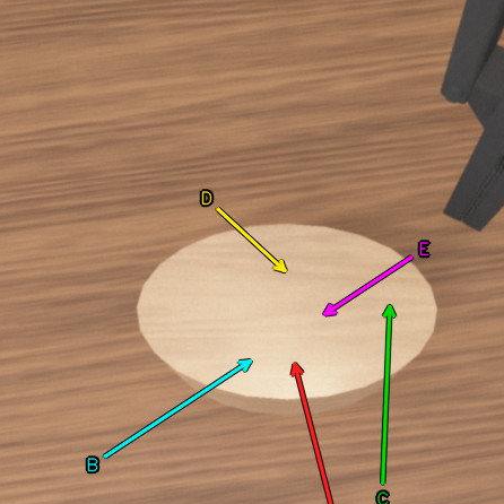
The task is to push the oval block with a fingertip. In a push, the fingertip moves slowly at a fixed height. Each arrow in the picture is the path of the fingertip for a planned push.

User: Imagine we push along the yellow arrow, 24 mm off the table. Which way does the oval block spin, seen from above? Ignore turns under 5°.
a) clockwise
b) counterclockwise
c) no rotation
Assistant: a
